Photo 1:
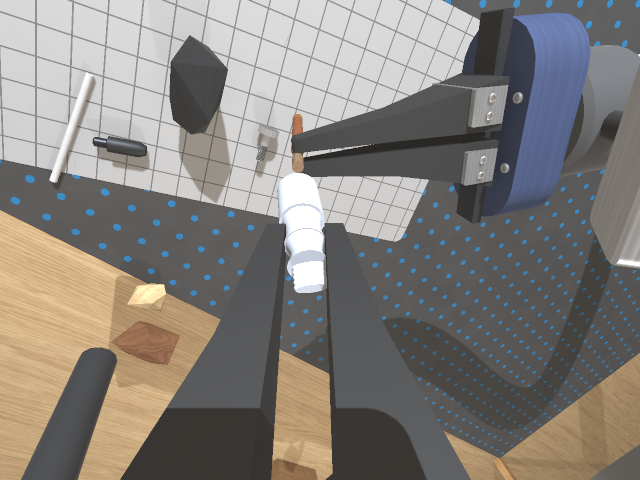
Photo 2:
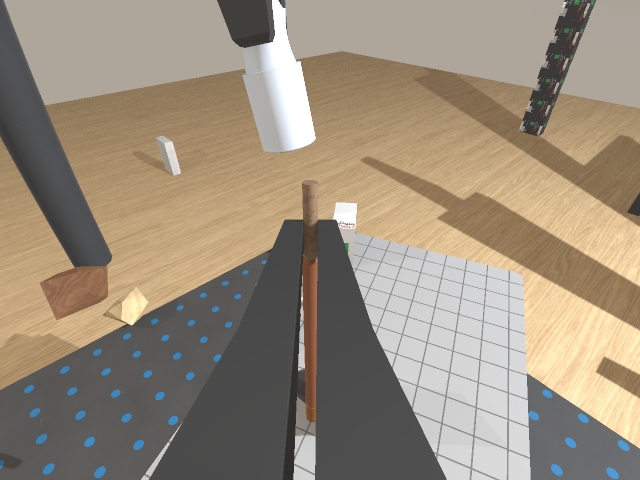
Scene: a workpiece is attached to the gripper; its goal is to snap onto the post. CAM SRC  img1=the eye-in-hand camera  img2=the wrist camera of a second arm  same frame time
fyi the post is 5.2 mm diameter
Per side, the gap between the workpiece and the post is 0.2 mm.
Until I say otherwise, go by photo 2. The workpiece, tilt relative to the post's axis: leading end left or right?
Right

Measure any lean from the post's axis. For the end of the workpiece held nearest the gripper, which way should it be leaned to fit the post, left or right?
right

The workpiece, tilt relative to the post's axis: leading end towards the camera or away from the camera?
Away

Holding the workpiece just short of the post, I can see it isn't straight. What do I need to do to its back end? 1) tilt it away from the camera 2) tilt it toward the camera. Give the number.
1
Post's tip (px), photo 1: (297, 167)
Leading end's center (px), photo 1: (297, 190)
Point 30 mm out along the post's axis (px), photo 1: (298, 191)
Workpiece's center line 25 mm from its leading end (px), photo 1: (302, 227)
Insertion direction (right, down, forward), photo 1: [-0.06, -0.48, 0.87]
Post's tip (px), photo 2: (309, 182)
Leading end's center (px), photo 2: (289, 144)
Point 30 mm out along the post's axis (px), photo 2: (308, 82)
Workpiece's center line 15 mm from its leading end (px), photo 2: (277, 94)
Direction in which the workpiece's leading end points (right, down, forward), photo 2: [0.19, 0.84, 0.51]
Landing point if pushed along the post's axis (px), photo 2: (291, 181)
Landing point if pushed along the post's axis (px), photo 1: (297, 180)
